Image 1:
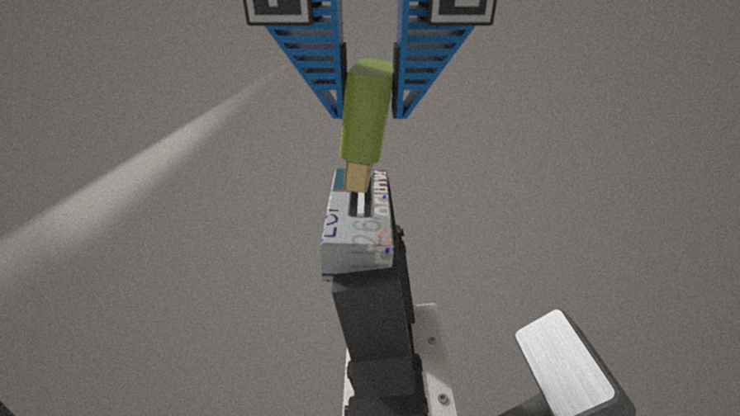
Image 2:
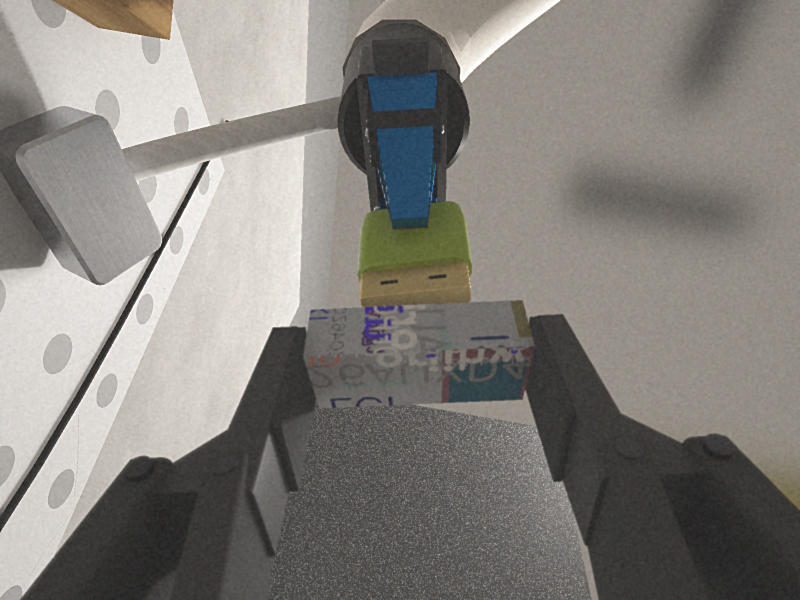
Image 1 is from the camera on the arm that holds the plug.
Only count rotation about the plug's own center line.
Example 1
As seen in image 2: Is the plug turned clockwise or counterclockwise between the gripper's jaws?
Counterclockwise
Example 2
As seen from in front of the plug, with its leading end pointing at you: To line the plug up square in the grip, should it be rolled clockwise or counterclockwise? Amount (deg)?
6° clockwise
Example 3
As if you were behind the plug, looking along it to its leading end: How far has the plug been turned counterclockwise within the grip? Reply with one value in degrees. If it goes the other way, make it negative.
-6
